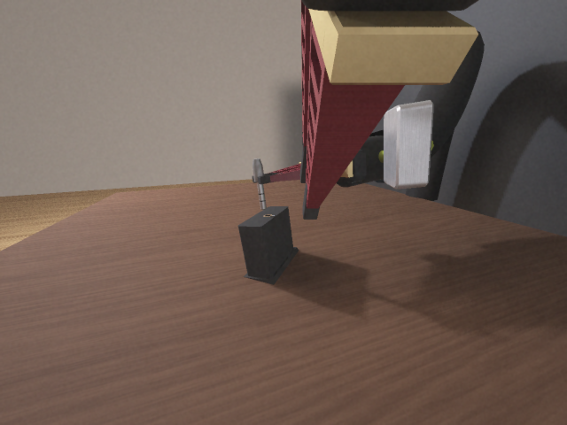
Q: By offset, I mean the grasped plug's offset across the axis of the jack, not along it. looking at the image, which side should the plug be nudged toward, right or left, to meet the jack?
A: right
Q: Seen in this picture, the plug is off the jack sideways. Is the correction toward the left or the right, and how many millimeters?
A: Toward the right, 3 mm
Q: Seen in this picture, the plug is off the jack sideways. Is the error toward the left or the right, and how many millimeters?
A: Toward the left, 3 mm
